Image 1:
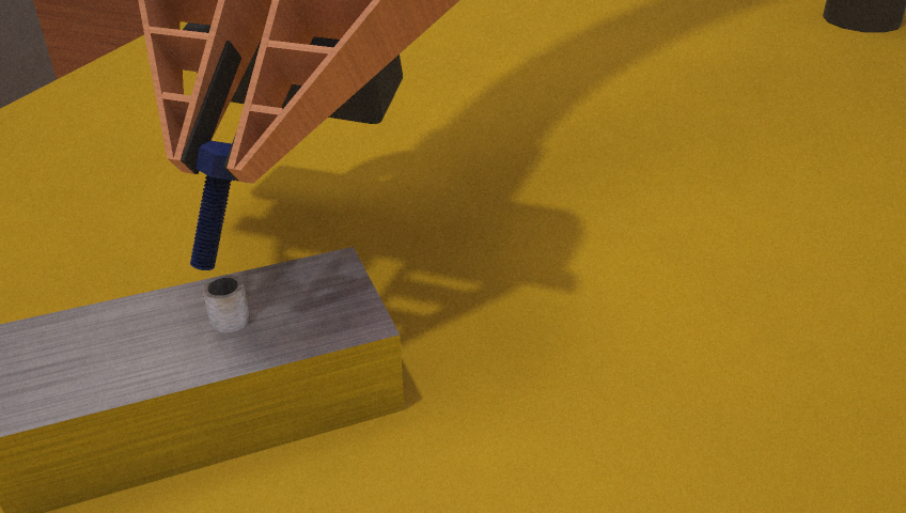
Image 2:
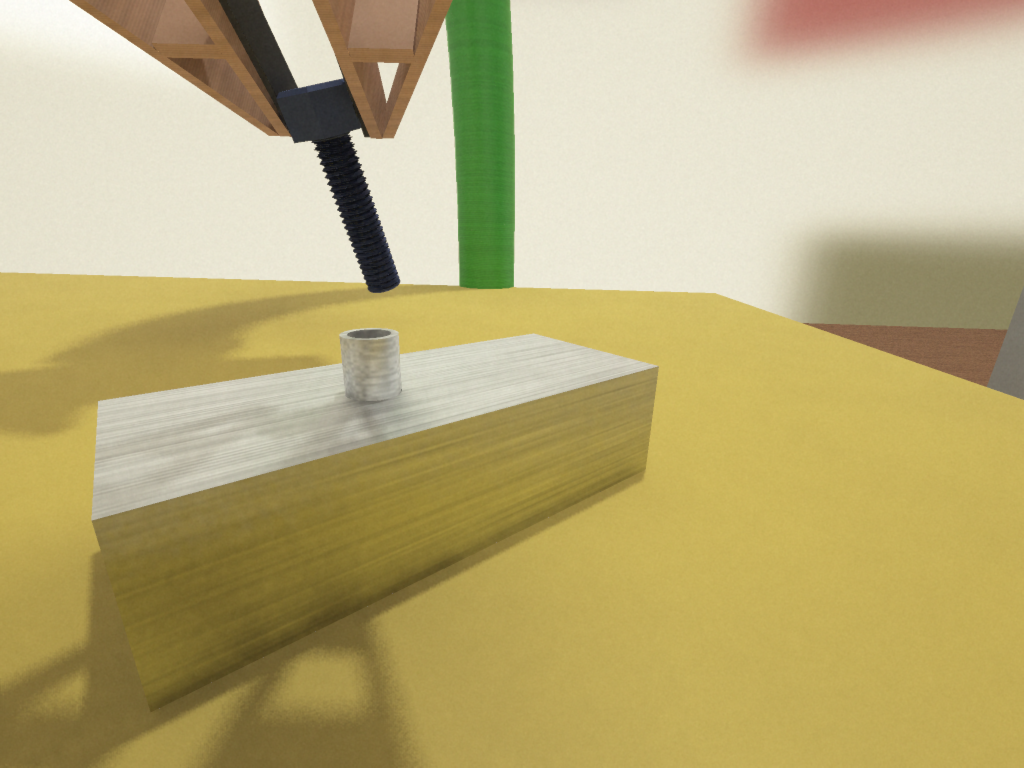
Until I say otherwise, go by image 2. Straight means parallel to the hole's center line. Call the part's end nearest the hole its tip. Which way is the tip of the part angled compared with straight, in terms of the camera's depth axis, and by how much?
Away from the camera, 15°
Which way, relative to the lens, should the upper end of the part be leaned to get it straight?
Away from the lens
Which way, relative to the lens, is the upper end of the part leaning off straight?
Toward the lens
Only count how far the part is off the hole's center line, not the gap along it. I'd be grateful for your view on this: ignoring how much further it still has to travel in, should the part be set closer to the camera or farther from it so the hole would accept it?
closer
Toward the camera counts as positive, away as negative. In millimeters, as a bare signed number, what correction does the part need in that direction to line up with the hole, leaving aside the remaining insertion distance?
2
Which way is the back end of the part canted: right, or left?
It's canted left.
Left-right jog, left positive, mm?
3 mm
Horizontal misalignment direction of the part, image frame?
right
